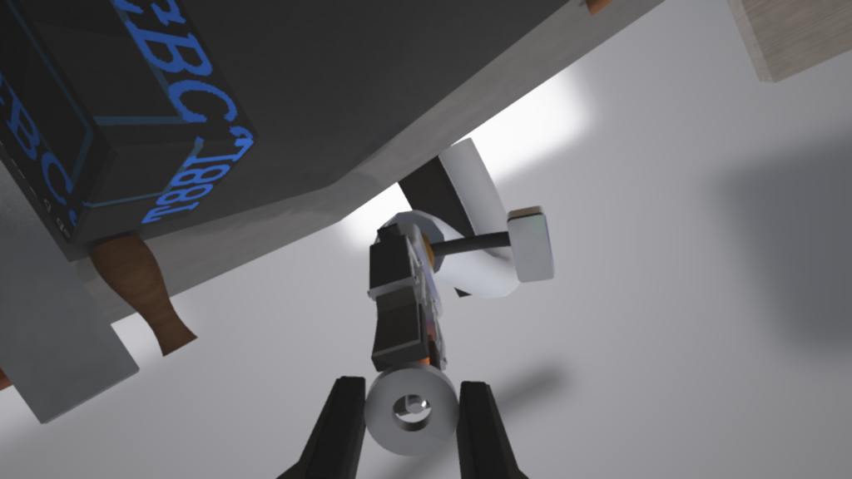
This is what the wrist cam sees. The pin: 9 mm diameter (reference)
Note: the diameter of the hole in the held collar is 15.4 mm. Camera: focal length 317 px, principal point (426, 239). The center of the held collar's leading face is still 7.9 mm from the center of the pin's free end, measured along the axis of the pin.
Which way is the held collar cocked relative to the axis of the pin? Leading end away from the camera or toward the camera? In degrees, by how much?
Away, 12 degrees
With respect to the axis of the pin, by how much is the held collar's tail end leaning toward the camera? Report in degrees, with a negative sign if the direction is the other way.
+12
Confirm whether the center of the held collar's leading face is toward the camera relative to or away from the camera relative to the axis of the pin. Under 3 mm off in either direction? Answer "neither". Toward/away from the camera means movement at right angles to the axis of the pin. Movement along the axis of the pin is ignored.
Toward
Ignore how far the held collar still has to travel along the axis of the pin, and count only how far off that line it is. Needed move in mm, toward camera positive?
-11 mm
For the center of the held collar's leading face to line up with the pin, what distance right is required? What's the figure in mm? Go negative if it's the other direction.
+2
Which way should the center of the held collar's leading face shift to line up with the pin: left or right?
Right
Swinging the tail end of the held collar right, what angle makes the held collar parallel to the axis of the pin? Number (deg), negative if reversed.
+2
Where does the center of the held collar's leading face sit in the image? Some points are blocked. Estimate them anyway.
(412, 404)
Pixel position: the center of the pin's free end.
(416, 408)
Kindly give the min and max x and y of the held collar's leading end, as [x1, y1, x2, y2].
[366, 361, 457, 445]
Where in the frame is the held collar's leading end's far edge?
(413, 445)
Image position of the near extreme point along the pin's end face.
(415, 403)
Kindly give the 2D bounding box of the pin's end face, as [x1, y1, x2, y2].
[408, 403, 423, 414]
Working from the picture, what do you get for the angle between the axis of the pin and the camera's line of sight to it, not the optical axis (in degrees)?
48 degrees
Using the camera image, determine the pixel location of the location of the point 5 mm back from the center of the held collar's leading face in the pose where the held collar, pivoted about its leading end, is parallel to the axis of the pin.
(412, 415)
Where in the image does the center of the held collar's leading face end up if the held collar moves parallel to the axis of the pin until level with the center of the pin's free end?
(411, 388)
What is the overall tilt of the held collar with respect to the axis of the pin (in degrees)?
13 degrees
